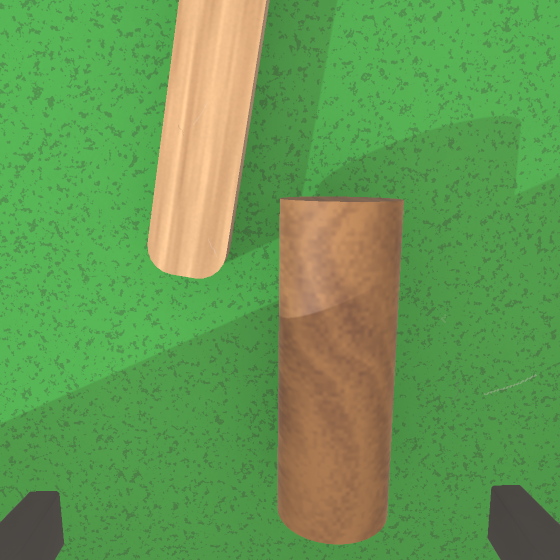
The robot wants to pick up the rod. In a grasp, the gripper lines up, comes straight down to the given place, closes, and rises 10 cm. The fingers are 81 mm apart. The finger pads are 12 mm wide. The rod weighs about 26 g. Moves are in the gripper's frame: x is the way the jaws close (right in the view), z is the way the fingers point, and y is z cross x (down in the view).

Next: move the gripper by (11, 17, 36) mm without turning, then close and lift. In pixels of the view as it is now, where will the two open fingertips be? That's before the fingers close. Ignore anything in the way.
(163, 489) and (471, 485)

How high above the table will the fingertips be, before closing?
6 mm

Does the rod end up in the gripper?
Yes.

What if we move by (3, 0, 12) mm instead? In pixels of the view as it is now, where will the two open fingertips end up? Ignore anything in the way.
(99, 481) and (481, 476)

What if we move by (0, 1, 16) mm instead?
(90, 476) and (460, 471)

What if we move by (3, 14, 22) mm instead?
(117, 512) and (461, 508)

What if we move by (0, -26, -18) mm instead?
(0, 437) and (548, 430)

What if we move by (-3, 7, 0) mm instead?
(46, 552) and (468, 546)

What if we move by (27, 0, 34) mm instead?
(220, 432) and (540, 428)

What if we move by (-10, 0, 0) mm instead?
(7, 519) and (436, 513)
